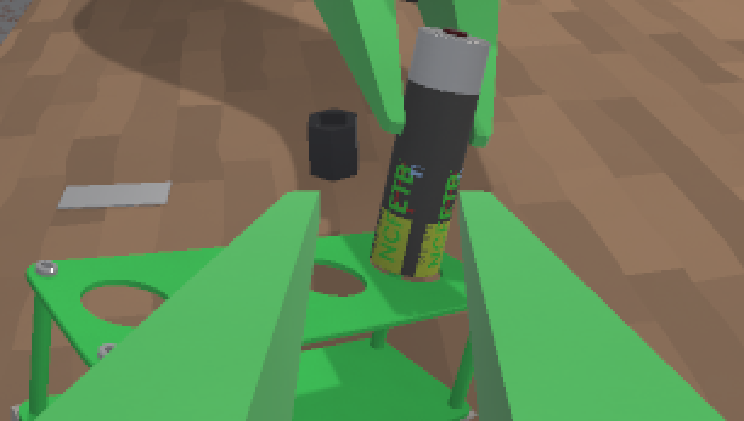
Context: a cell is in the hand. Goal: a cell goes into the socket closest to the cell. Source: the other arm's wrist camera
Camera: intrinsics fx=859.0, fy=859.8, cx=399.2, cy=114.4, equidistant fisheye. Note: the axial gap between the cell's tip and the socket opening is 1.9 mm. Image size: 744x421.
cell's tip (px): [404, 263]
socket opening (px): [405, 265]
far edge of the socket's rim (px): [409, 251]
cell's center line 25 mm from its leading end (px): [421, 185]
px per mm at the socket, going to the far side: 1.3
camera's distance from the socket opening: 26.3 cm
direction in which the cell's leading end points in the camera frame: [-0.20, 0.96, 0.19]
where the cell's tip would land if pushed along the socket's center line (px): [402, 269]
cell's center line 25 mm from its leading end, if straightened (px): [423, 186]
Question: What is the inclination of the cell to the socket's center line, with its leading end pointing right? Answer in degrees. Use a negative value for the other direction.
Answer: 2
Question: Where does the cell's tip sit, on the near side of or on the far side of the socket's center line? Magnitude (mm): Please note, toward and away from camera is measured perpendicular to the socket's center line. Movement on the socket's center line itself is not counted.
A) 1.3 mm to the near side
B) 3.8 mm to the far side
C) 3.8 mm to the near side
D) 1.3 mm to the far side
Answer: C
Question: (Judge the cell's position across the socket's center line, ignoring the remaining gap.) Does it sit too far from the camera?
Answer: No.
